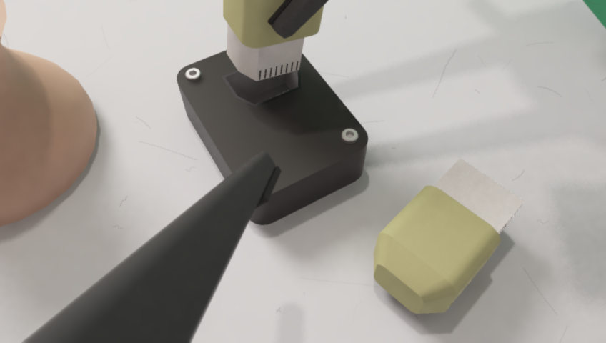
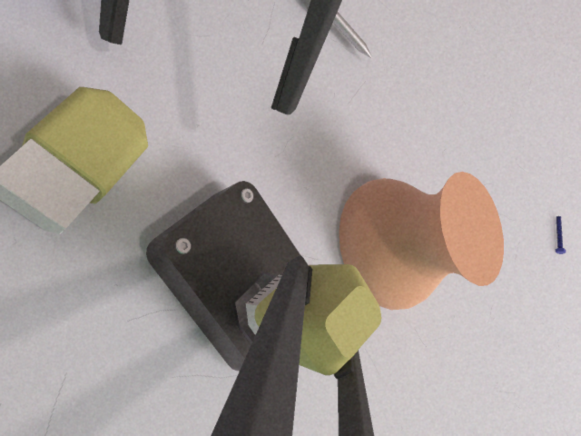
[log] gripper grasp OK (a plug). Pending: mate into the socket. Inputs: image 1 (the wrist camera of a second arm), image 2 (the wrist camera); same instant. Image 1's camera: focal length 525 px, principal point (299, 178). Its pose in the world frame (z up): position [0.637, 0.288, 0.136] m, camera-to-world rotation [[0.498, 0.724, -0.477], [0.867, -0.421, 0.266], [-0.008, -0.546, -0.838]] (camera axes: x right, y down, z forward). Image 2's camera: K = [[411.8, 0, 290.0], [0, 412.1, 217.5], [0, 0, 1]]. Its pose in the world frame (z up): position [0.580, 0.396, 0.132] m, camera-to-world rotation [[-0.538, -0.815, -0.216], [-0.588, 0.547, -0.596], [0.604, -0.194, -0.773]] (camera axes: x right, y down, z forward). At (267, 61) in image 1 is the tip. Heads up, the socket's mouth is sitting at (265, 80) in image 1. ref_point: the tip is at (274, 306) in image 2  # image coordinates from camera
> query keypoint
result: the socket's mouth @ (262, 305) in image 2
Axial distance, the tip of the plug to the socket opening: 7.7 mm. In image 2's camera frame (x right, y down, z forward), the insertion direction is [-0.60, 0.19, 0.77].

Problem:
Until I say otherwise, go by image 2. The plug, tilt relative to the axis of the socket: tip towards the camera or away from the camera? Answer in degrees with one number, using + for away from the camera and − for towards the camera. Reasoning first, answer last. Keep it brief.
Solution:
Tip at (274, 306)
30 mm back along its center line: (330, 316)
If it were straight, that would be at (340, 303)
The difference has a component of 10.5 px towards the camera
At about 2.86 px/mm, that's 10.5 / 2.86 = 3.7 mm
Its back end leans asin(3.7 / 30) = 7° that way, so its tip points away from the camera
Answer: 7

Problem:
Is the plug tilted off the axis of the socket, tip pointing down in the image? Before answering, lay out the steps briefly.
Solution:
Tip at (274, 306)
30 mm back along its center line: (330, 316)
If it were straight, that would be at (340, 303)
The difference has a component of 12.4 px down in the image
At about 4.02 px/mm, that's 12.4 / 4.02 = 3.1 mm
Its back end leans asin(3.1 / 30) = 6° that way, so its tip points up in the image
Answer: no
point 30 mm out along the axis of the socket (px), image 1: (258, 0)
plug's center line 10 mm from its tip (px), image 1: (270, 33)
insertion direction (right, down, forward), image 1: [0.01, 0.55, 0.84]
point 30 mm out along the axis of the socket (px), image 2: (323, 302)
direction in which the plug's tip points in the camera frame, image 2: [-0.50, 0.10, 0.86]
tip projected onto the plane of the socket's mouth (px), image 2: (260, 307)
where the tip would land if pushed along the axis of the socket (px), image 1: (268, 79)
